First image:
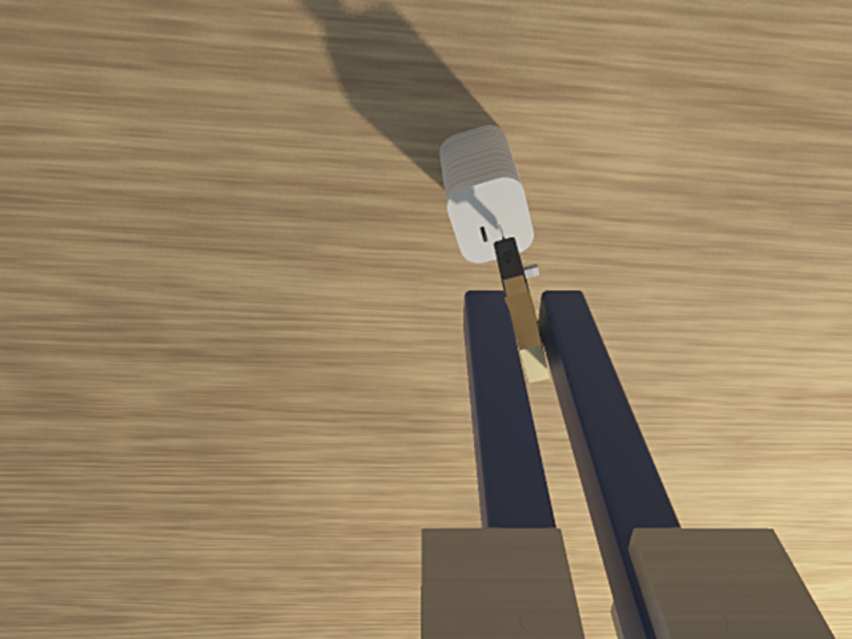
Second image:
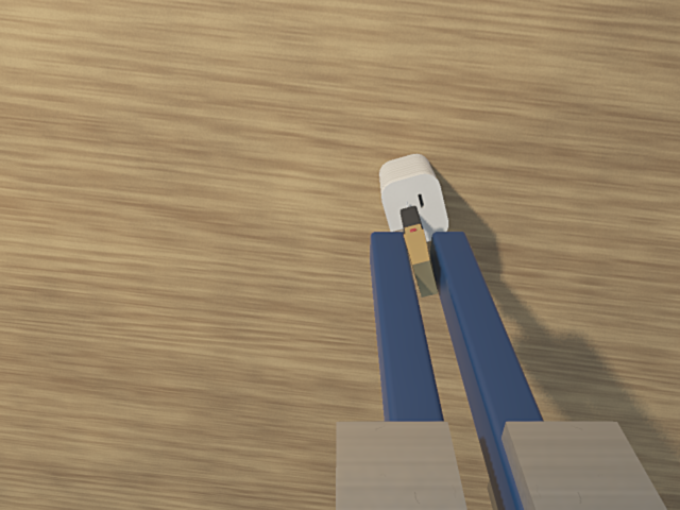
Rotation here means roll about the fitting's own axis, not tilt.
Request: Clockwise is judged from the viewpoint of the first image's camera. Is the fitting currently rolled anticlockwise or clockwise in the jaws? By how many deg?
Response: 17° anticlockwise
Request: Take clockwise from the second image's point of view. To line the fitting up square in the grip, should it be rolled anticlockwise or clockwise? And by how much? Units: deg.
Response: 17° clockwise
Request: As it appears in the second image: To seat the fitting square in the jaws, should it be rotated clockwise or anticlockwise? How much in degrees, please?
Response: 17° clockwise
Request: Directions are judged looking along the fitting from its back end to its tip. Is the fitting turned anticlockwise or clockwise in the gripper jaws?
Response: anticlockwise
